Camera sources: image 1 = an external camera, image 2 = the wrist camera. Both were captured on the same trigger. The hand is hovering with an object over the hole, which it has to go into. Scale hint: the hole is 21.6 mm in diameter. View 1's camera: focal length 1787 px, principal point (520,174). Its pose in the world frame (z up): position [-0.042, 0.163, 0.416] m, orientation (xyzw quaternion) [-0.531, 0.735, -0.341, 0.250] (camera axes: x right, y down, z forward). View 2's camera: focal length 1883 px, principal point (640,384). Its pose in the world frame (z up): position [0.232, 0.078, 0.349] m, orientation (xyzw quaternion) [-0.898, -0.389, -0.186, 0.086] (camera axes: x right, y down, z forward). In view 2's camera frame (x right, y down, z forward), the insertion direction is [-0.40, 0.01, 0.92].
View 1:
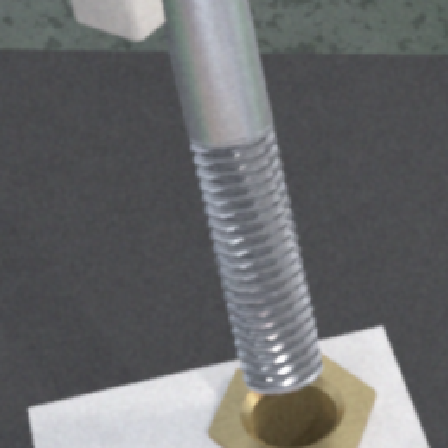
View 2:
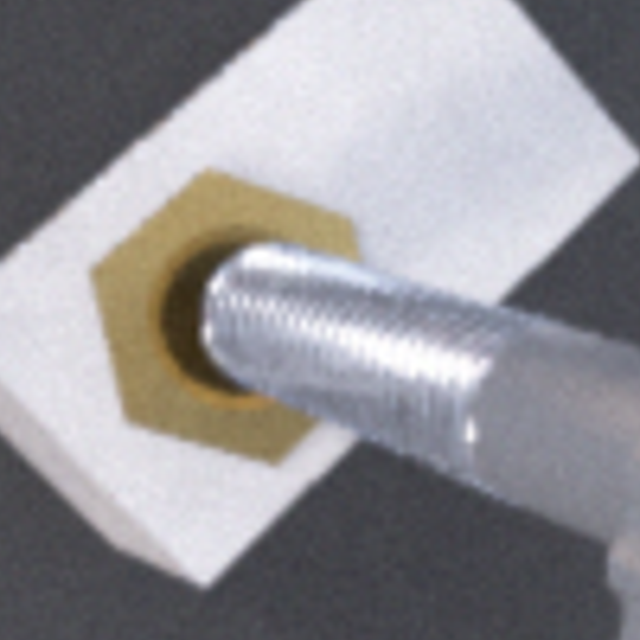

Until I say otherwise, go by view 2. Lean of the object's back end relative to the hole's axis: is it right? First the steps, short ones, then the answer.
Tip at (269,314)
50 mm back along its center line: (470,388)
If it were straight, that would be at (372,294)
The difference has a component of 104.9 px right
At about 8.76 px/mm, that's 104.9 / 8.76 = 12.0 mm
Its back end leans asin(12.0 / 50) = 14° that way, so its tip points left
Final answer: Yes
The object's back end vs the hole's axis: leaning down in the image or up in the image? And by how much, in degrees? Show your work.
Tip at (269,314)
50 mm back along its center line: (470,388)
If it were straight, that would be at (372,294)
The difference has a component of 91.8 px down in the image
At about 9.1 px/mm, that's 91.8 / 9.1 = 10.1 mm
Its back end leans asin(10.1 / 50) = 12° that way, so its tip points up in the image
Final answer: 12 degrees down
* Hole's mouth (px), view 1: (292,410)
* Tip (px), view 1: (284,375)
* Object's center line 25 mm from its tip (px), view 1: (264,283)
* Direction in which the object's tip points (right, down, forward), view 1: [0.14, 0.91, 0.39]
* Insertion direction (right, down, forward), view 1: [0.01, 0.77, 0.64]
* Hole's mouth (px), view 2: (242,317)
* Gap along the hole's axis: 11.9 mm
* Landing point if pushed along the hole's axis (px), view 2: (250,318)
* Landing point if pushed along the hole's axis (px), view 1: (288,408)
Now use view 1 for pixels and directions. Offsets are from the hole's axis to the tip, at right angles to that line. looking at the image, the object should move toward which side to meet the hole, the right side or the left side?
the right side
